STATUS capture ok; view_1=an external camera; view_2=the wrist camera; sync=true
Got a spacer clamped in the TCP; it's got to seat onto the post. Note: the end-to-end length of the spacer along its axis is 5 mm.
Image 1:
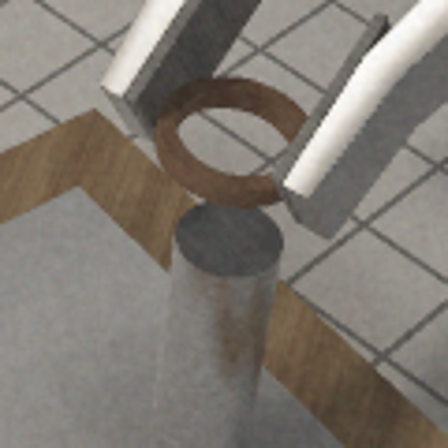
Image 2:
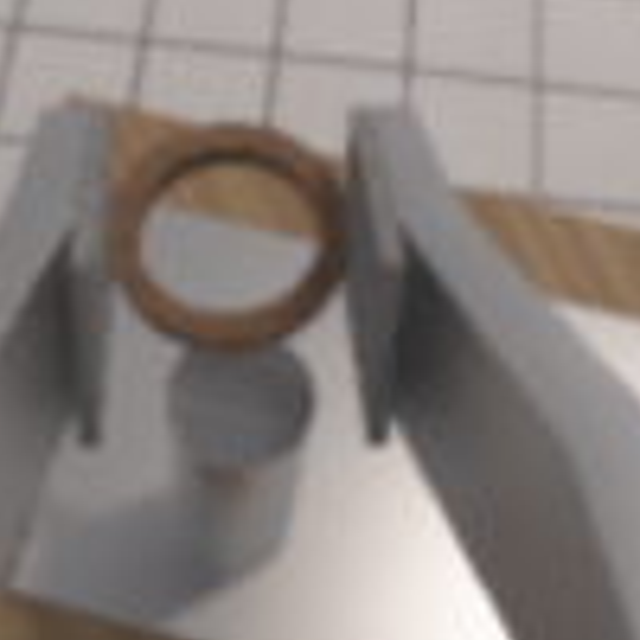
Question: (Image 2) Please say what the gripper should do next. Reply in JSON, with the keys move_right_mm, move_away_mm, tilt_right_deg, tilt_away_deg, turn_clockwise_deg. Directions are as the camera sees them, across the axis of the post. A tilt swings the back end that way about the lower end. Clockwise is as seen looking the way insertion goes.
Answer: {"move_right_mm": 2.5, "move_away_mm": -7.2, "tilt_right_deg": 4, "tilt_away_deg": 3, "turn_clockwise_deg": 0}
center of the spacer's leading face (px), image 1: [232, 151]
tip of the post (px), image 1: [229, 238]
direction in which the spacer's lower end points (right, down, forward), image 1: [-0.11, 0.69, 0.71]
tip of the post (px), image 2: [240, 397]
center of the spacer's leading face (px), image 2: [230, 244]
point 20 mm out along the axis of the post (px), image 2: [245, 335]
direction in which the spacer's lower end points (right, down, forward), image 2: [0.08, 0.50, 0.86]
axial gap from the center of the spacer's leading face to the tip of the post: 29.4 mm
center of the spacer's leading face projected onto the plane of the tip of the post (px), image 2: [225, 346]
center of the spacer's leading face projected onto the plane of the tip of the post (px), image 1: [215, 265]
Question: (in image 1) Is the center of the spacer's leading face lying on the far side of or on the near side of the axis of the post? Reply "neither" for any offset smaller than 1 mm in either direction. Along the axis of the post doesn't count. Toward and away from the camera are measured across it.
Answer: near side
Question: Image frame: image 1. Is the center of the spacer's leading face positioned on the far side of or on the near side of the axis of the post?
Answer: near side
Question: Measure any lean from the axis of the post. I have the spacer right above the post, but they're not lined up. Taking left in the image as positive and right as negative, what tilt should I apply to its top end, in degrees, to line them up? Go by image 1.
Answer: 5°
